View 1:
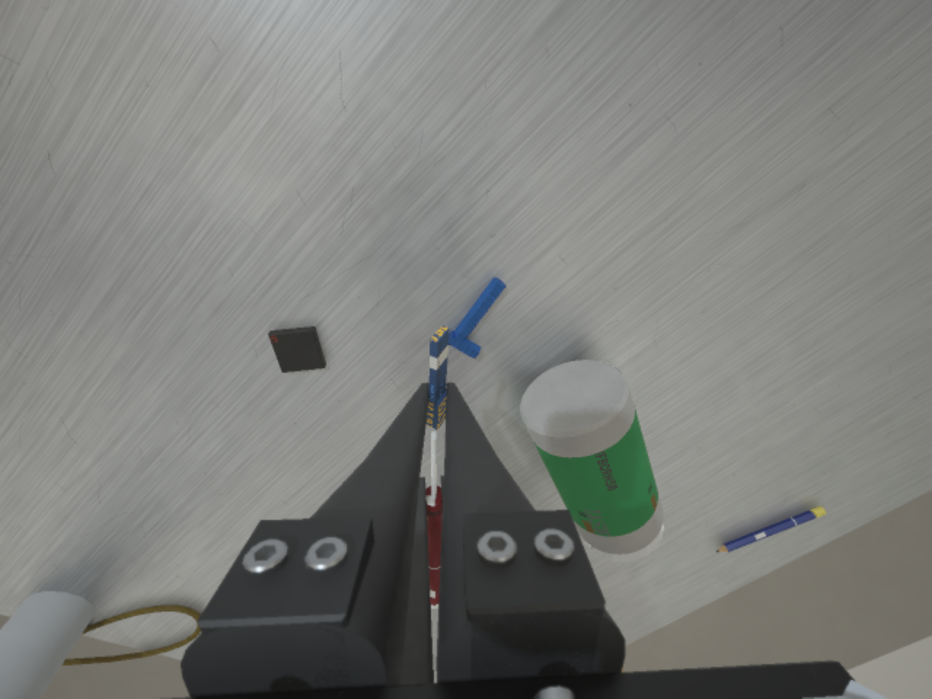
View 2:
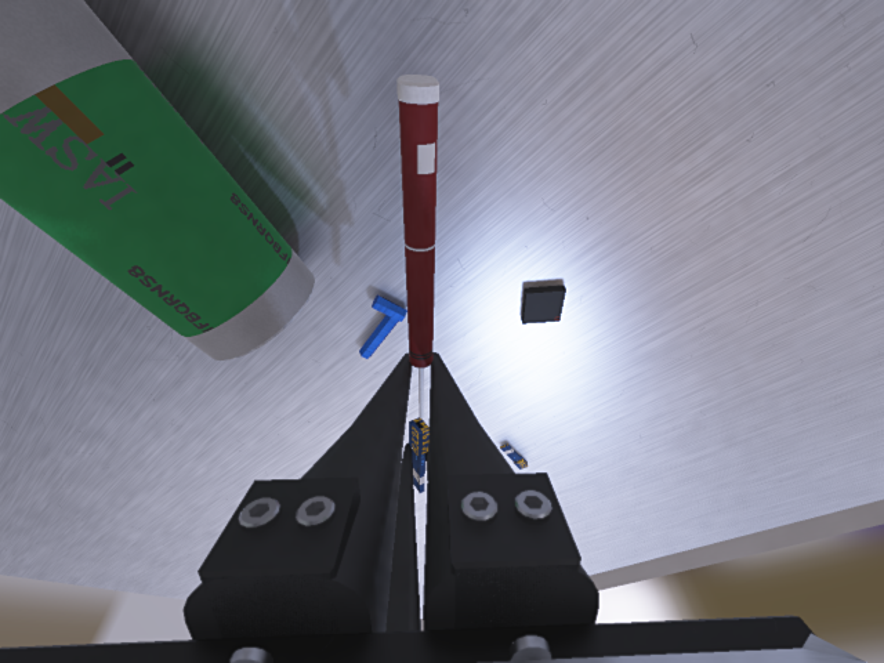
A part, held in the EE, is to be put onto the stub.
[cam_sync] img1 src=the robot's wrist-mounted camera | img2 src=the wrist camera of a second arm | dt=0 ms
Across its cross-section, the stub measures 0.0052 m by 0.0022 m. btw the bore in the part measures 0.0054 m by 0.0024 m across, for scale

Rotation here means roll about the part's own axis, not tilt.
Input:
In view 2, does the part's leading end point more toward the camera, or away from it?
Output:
toward

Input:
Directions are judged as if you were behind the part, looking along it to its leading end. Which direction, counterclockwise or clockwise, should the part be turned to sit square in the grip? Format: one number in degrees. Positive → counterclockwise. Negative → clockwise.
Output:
27
